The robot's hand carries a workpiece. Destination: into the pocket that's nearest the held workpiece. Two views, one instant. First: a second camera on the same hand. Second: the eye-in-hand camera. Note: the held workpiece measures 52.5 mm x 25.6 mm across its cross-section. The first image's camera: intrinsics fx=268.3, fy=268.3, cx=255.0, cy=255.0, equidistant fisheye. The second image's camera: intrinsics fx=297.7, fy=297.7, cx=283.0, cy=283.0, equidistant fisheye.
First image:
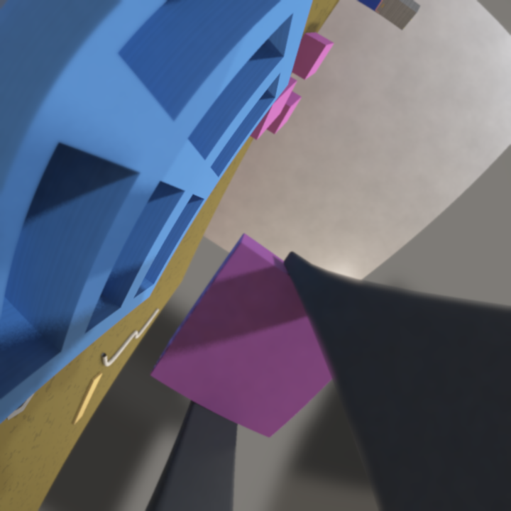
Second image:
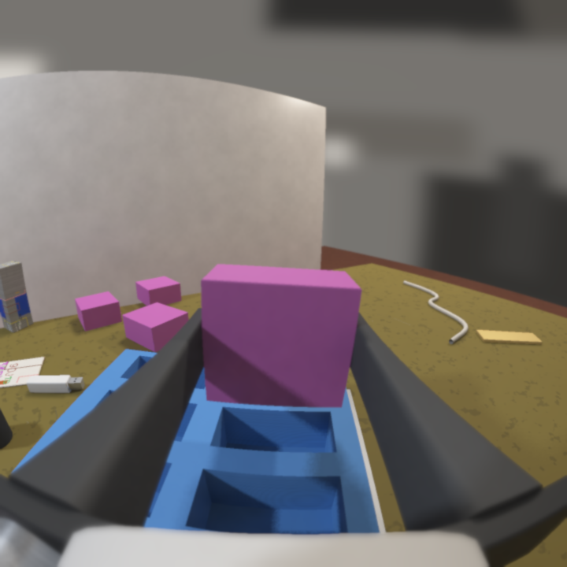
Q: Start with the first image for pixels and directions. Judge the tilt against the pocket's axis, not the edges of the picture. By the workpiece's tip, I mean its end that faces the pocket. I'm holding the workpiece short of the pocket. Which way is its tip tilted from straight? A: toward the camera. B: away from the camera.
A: A
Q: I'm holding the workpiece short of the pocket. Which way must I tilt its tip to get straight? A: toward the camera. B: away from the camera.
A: B
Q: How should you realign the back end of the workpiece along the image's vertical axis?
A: Tilt it up
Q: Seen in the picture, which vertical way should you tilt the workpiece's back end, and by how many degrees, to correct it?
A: Up, 2°
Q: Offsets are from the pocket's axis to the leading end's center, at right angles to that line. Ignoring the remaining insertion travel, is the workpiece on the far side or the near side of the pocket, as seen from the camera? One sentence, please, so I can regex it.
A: It is on the near side.
